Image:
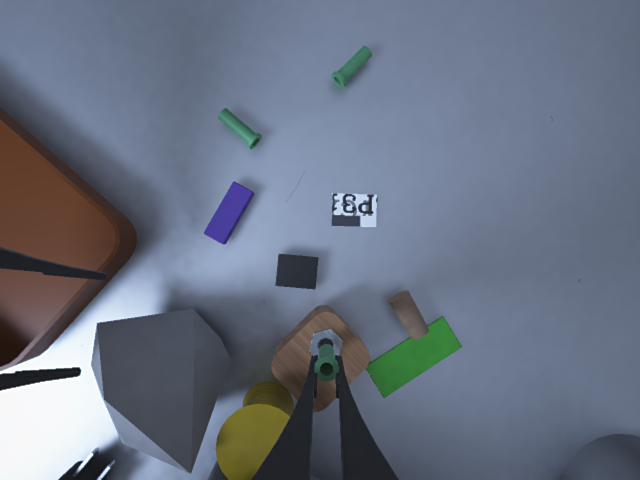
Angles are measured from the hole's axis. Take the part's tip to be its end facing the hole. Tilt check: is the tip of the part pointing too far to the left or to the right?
right
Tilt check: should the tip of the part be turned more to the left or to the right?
left
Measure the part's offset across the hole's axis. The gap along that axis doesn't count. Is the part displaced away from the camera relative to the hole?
Yes
